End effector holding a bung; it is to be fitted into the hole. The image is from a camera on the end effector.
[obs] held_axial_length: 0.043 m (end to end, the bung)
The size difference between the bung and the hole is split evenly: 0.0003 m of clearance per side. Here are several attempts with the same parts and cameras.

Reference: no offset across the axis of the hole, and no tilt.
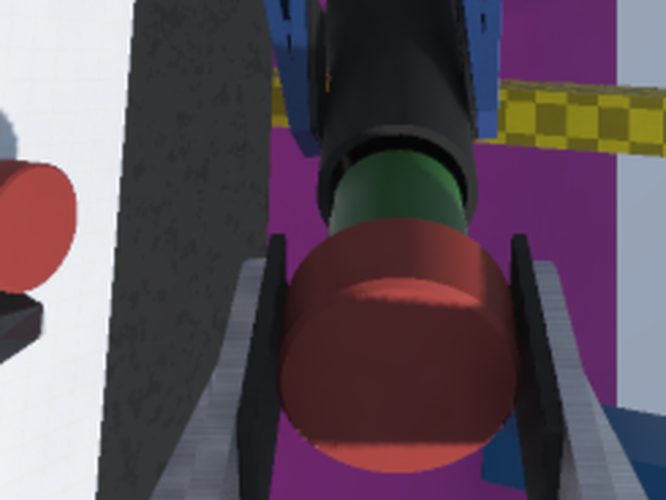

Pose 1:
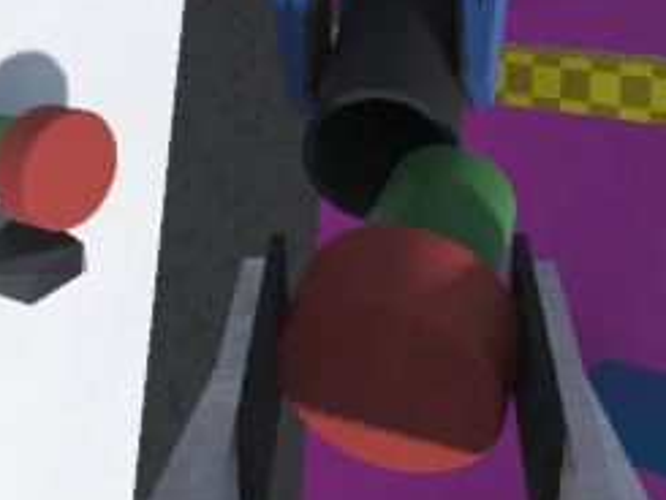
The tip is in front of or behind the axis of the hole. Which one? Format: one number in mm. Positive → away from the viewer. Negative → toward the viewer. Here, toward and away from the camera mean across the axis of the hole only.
+0.8
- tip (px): [452, 197]

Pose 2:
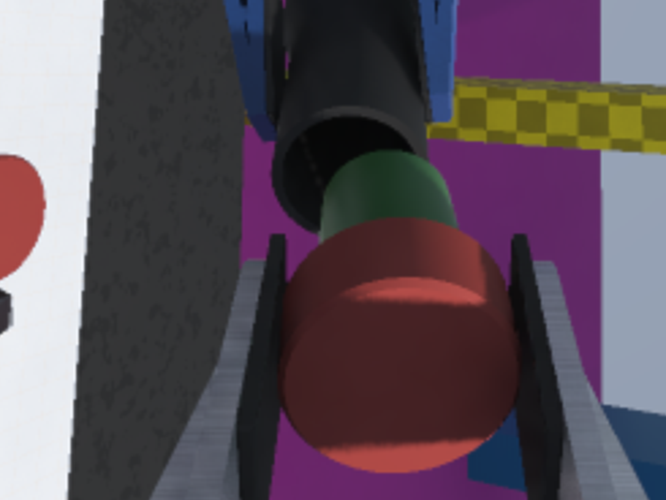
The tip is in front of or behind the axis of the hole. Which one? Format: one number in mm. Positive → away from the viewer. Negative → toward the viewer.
+1.0
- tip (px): [386, 205]
